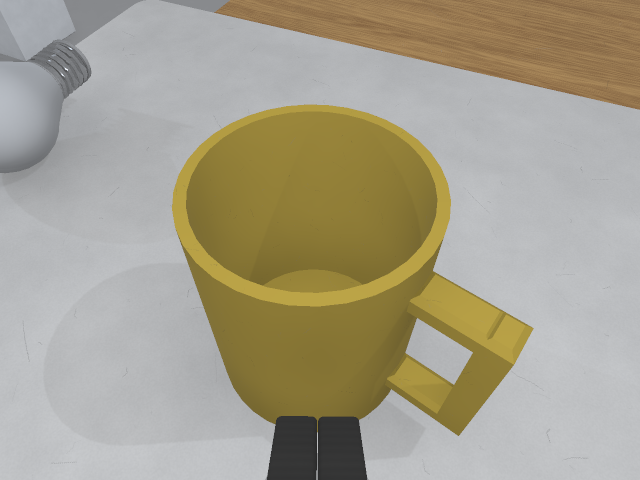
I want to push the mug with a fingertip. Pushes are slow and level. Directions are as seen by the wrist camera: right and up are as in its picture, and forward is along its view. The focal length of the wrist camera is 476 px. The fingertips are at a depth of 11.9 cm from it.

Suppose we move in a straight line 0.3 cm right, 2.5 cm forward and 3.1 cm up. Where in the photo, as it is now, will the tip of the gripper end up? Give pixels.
(326, 297)

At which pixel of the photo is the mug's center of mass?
(327, 299)

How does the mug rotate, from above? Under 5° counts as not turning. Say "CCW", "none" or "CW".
none
